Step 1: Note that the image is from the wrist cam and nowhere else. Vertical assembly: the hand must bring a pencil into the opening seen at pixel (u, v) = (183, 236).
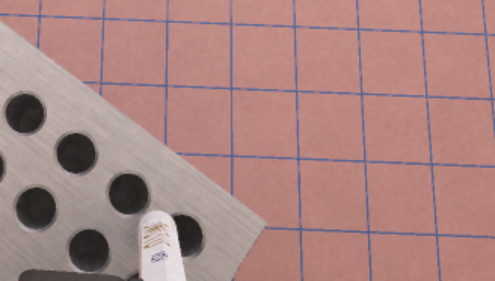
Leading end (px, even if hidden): [157, 229]
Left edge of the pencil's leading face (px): [143, 229]
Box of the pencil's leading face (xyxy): [143, 215, 171, 243]
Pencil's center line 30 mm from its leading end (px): [161, 273]
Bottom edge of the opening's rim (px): [183, 257]
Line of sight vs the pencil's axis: 12°
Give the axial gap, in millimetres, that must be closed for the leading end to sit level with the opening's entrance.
Can't tell exactly from nearly end-on: probably 2 to 20 mm. A side view would settle it.
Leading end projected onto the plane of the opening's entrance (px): [153, 226]
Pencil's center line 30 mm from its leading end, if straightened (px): [173, 241]
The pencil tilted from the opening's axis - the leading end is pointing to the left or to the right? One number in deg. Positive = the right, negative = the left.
4
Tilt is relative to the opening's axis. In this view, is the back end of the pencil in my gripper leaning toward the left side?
Yes
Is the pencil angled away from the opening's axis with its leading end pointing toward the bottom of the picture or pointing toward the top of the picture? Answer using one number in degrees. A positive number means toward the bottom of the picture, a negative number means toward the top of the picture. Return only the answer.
-9
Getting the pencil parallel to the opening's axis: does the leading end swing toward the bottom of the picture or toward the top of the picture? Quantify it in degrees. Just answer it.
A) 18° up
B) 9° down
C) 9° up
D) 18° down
B
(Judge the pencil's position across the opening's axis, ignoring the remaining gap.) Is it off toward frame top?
Yes
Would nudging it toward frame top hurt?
Yes
